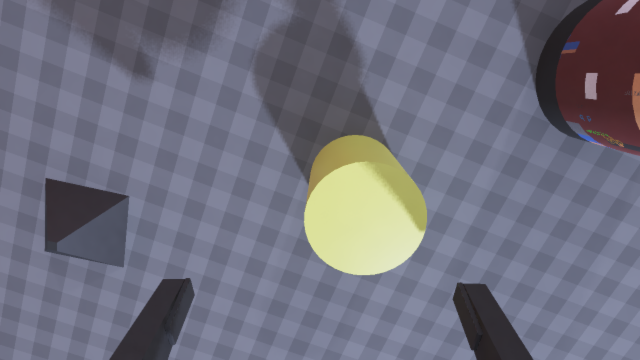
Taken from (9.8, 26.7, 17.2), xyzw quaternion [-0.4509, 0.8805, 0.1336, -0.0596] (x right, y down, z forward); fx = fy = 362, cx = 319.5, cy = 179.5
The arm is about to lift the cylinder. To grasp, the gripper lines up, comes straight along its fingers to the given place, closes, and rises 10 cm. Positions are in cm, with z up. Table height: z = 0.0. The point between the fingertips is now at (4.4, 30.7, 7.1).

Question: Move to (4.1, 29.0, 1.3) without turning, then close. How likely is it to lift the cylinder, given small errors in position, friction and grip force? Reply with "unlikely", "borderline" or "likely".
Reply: likely

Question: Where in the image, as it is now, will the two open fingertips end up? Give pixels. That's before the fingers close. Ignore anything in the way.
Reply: (268, 201) and (448, 204)

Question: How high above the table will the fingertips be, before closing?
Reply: 1.3 cm
